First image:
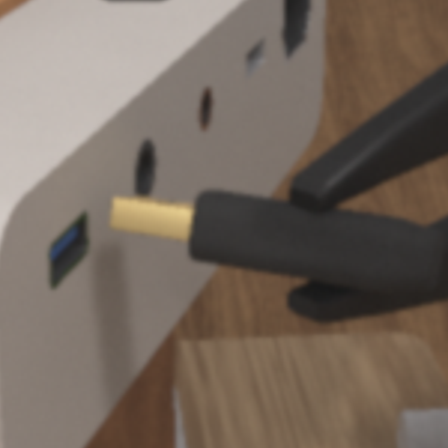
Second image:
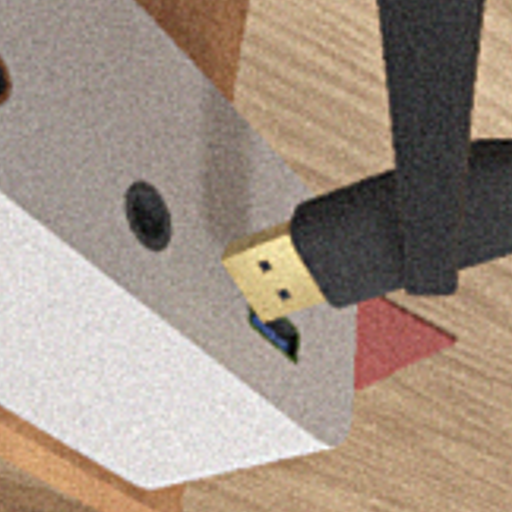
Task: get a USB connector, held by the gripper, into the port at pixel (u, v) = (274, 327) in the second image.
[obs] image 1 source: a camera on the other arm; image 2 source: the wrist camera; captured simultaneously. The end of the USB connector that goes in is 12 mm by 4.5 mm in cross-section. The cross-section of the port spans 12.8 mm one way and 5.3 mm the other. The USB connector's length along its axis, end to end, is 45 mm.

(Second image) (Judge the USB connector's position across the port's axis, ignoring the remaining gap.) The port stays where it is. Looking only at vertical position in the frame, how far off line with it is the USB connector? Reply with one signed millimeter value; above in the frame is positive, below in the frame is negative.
+7.5 mm
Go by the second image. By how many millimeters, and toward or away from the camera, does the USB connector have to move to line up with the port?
10.6 mm away from the camera.
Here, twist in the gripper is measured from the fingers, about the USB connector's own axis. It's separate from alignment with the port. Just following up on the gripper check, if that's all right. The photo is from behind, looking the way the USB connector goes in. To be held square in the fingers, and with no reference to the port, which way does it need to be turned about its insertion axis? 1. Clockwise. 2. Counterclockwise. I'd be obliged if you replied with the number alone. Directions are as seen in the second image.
2
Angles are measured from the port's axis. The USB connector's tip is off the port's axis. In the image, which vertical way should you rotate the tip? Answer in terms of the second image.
Up
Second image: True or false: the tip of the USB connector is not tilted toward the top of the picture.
True
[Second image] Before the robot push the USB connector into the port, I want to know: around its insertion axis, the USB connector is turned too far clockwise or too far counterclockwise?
Too far clockwise
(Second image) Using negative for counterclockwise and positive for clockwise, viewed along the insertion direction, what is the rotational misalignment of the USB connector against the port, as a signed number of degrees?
+20.5°
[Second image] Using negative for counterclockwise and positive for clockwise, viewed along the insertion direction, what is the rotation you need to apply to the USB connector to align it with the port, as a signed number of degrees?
-20.5°
